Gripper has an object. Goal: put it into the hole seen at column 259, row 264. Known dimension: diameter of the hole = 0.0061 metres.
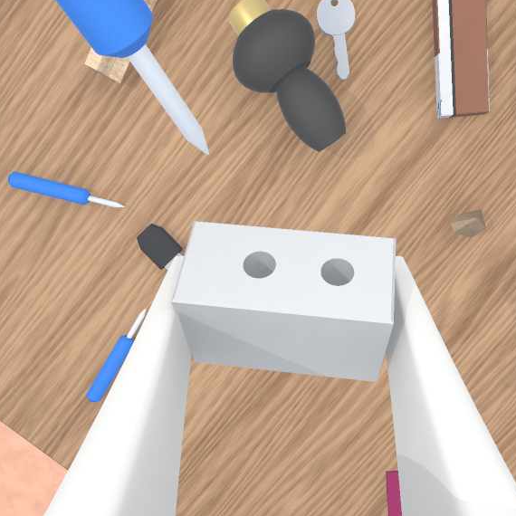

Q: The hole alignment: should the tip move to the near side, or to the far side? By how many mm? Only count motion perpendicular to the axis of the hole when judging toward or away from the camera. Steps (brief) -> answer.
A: Tip at (208, 154), hole at (259, 264)
Gap along the axis ≈ 18.3 mm
Pushed straight in, it lands at (222, 225)
Its miss has a component of 44.8 px to the far side
Scale that way ≈ 4.2 px/mm
Offset = 44.8 / 4.2 = 10.7 mm
Answer: 10.7 mm to the near side

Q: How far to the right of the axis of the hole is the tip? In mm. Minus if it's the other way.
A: -5.7

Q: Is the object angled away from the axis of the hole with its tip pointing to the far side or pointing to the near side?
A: Near side
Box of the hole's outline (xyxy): [243, 251, 275, 278]
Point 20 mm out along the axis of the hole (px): (250, 189)
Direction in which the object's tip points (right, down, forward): [0.38, 0.51, 0.77]
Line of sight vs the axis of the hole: 35 degrees
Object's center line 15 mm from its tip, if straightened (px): (192, 74)
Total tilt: 21 degrees
